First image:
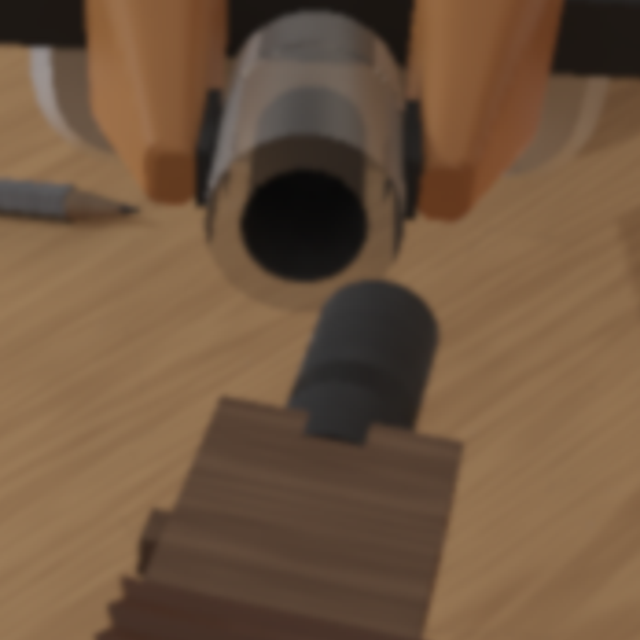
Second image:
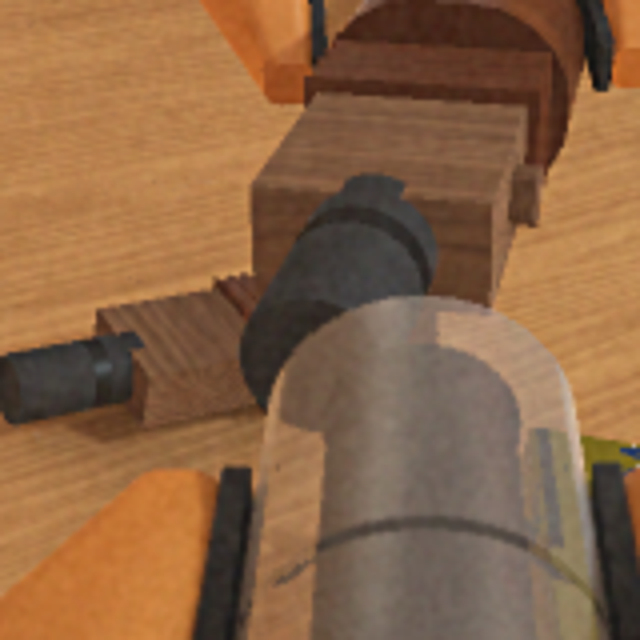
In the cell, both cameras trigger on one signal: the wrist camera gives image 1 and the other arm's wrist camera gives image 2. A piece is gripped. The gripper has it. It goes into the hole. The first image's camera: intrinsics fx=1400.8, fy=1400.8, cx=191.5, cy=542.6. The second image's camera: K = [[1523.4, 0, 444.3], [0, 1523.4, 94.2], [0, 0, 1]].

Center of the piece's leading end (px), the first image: (379, 327)
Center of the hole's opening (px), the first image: (303, 227)
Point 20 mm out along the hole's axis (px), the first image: (295, 337)
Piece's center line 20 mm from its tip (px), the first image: (335, 465)
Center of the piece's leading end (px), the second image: (313, 366)
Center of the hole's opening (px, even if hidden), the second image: (421, 427)
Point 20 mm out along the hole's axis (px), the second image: (420, 268)
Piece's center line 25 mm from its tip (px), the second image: (382, 225)
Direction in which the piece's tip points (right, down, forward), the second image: [-0.17, 0.34, -0.93]
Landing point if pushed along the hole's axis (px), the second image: (302, 471)
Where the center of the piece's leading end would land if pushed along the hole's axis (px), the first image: (379, 262)
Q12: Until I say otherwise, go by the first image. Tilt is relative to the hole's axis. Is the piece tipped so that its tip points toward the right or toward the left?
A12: Its tip points toward the right.
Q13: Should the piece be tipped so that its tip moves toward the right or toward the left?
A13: Its tip should move toward the left.
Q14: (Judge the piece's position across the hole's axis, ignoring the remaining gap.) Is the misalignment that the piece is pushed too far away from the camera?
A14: Yes
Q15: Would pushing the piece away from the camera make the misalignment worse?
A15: Yes
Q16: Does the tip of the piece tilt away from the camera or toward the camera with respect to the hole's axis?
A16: Toward
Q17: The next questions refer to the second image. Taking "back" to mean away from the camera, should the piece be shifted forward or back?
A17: forward
